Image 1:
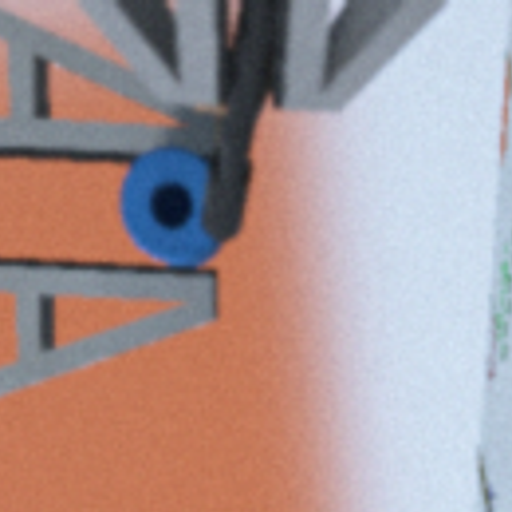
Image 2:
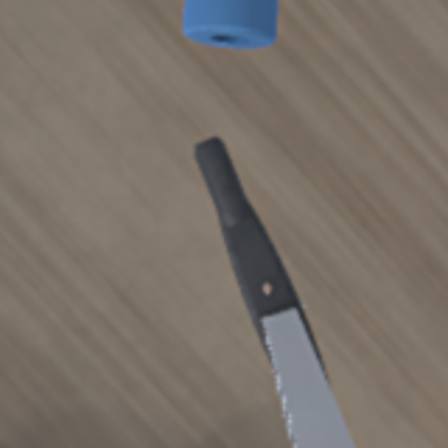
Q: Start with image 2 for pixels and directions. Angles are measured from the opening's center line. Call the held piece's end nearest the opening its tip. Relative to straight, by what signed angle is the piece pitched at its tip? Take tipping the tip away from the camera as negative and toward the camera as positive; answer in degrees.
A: +6°

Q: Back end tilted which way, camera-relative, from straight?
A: Away from the camera.

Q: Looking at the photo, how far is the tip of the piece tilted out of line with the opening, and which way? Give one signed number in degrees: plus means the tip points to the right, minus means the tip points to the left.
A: -26°

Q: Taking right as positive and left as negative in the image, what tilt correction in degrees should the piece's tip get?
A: 26°

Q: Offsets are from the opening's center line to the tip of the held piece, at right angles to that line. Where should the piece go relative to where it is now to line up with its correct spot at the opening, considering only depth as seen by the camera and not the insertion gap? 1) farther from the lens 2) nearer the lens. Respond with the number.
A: 2

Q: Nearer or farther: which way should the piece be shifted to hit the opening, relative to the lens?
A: Nearer

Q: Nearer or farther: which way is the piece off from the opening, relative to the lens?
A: Farther

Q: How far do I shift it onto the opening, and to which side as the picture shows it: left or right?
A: 2.0 mm to the right
